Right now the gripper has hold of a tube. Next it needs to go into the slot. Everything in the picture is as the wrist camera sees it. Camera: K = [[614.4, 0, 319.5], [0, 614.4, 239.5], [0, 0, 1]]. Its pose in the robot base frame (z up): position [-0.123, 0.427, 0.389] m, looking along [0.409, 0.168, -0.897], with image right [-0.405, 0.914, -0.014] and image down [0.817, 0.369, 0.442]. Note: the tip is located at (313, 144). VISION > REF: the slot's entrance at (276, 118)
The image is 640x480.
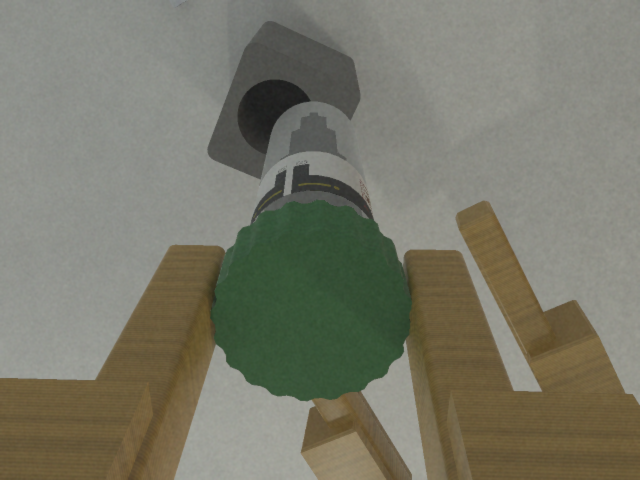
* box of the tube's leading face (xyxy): [274, 105, 352, 180]
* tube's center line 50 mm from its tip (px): (313, 205)
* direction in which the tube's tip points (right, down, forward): [-0.01, -0.44, 0.90]
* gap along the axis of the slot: 35.3 mm

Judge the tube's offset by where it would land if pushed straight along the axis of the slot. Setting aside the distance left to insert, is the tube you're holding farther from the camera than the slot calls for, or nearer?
Nearer

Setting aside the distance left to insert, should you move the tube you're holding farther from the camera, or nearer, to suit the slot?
Farther

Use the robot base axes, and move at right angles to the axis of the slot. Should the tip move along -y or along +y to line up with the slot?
-y

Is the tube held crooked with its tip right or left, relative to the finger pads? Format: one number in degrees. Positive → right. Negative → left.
-2

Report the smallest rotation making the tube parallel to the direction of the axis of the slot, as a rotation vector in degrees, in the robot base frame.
[1, 0, 0]

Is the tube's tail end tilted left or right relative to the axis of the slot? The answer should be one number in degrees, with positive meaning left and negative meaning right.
-1

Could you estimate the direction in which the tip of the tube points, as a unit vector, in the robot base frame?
[0.01, -0.02, -1.00]
